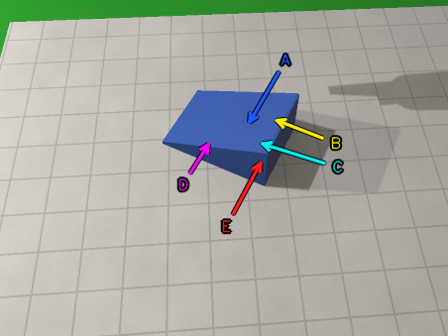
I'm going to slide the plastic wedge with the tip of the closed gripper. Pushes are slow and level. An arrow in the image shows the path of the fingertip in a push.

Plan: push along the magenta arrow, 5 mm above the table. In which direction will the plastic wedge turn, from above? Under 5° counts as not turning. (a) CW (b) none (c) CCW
a
